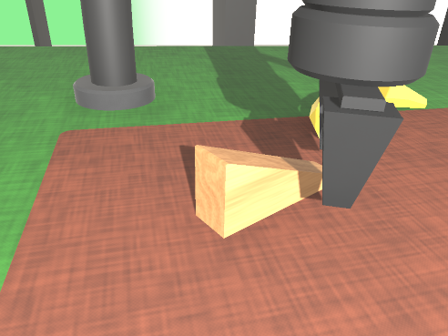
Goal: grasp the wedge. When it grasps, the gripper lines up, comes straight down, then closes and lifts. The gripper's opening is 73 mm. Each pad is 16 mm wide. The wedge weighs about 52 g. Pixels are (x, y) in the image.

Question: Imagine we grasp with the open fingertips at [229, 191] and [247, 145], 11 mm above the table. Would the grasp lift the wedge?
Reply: No
